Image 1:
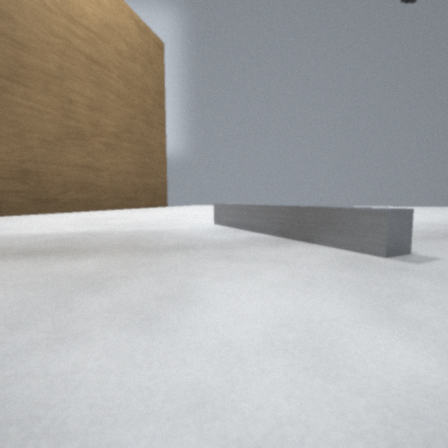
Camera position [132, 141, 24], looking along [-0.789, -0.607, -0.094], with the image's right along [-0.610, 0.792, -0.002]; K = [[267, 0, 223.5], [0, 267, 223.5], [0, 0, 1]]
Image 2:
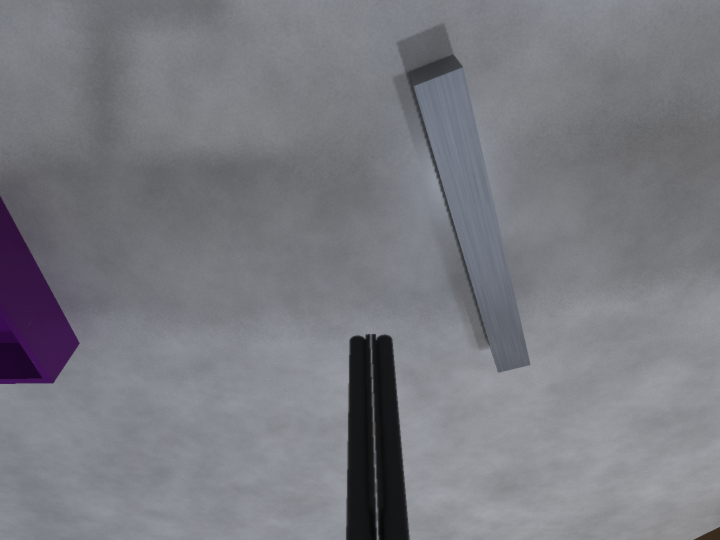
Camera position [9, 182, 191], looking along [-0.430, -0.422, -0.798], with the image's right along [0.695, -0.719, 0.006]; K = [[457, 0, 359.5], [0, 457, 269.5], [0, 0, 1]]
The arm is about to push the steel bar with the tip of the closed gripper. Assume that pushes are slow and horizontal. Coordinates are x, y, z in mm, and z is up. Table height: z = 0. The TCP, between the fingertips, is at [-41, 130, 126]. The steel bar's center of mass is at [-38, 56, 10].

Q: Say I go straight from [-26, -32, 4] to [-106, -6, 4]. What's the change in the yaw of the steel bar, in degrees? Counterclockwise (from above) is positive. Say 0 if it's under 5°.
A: -23
